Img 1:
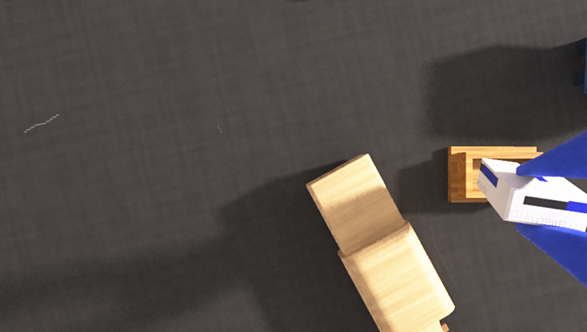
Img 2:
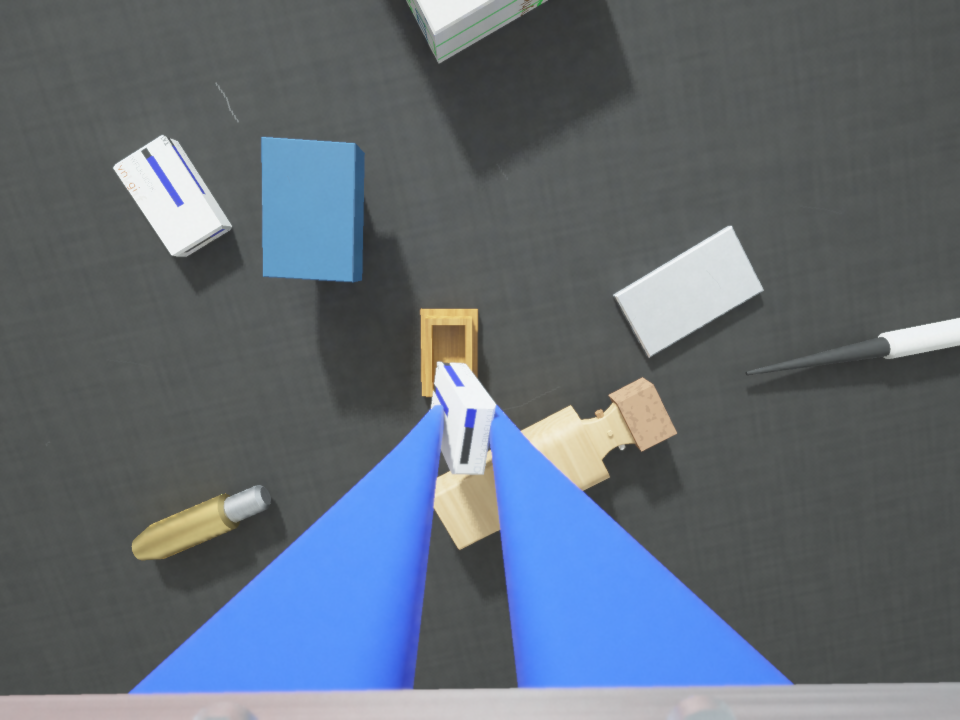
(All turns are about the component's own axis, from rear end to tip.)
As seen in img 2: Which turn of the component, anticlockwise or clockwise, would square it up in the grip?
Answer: Anticlockwise
